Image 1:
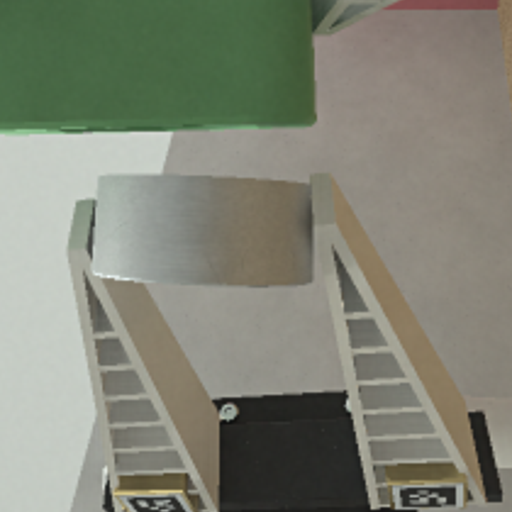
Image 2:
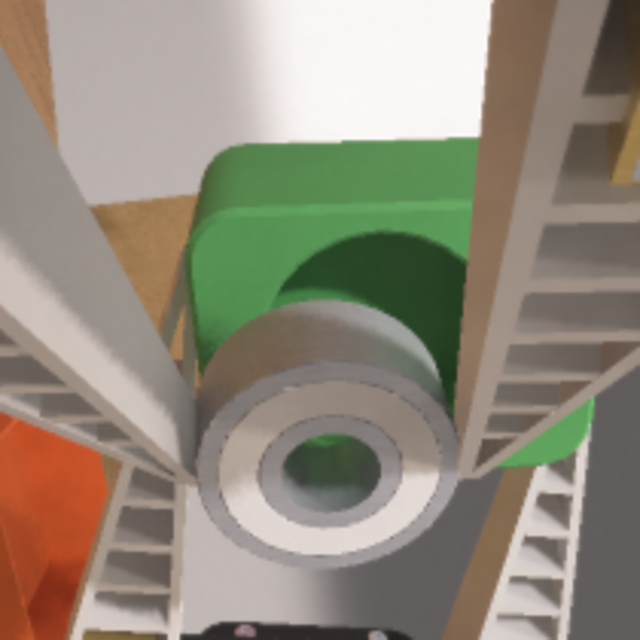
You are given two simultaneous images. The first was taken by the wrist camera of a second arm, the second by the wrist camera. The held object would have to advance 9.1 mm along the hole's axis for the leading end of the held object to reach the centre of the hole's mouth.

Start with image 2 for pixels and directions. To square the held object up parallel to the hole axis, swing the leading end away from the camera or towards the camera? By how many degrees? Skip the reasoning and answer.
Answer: Away, 6°
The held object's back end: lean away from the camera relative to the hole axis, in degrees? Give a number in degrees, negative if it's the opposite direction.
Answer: 6
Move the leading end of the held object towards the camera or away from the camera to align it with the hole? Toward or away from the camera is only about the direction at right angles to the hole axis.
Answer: Towards
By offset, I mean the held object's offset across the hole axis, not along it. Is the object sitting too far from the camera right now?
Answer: Yes
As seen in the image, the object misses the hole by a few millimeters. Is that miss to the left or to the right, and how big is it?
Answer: To the left, 10.1 mm
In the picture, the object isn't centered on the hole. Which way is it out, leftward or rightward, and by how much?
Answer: Leftward, 10.1 mm
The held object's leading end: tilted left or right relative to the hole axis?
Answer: Left
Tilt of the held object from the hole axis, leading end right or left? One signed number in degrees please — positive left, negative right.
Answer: 2
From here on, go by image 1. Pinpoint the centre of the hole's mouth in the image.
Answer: (154, 129)
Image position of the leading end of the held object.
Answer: (205, 181)
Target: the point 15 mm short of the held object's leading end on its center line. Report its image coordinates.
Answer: (202, 274)
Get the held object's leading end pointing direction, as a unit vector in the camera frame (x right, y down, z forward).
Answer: [0.04, -0.98, 0.19]
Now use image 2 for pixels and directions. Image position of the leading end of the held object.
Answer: (321, 409)
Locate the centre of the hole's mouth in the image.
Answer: (381, 352)
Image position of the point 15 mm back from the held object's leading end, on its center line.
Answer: (330, 473)
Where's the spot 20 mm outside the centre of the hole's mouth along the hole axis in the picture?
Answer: (394, 416)
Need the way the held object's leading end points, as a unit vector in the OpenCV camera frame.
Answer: [-0.14, -0.66, 0.74]
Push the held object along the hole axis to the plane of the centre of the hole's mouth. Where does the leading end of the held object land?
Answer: (319, 381)
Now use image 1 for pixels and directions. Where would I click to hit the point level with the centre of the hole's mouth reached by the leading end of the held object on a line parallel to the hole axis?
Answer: (204, 127)
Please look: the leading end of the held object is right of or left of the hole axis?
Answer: Right
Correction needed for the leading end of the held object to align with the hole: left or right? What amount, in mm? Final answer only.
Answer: Left, 8.7 mm
